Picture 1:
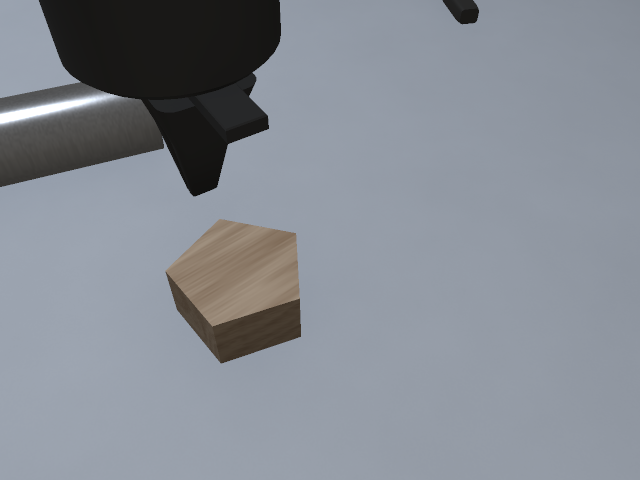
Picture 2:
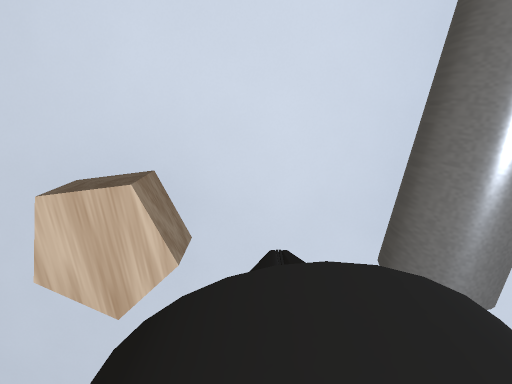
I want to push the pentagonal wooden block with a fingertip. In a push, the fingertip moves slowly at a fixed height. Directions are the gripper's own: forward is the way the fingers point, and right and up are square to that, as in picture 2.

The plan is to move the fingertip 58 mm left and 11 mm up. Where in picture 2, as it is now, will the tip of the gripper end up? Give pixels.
(132, 238)

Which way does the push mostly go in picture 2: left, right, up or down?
left

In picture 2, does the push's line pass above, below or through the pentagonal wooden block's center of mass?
Through it

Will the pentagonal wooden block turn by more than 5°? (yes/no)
no
